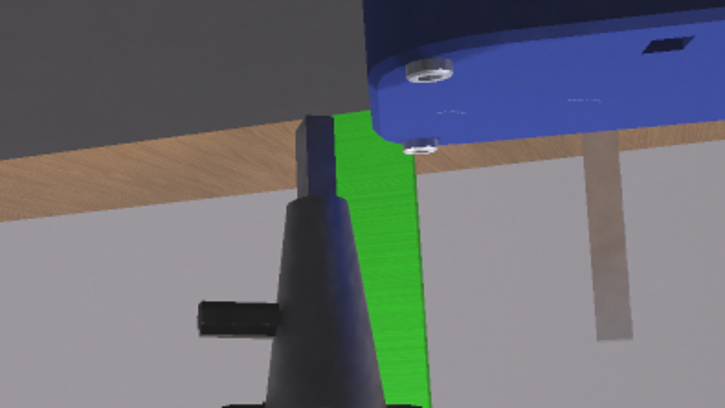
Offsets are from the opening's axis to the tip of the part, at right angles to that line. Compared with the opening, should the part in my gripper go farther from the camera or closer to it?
It should go closer to the camera.
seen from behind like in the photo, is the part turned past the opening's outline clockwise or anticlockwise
clockwise
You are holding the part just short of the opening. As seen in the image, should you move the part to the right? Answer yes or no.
Yes
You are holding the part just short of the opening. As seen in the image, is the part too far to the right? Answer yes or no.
No
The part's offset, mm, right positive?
-32.6 mm
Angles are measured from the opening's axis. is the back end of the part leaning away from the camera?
no
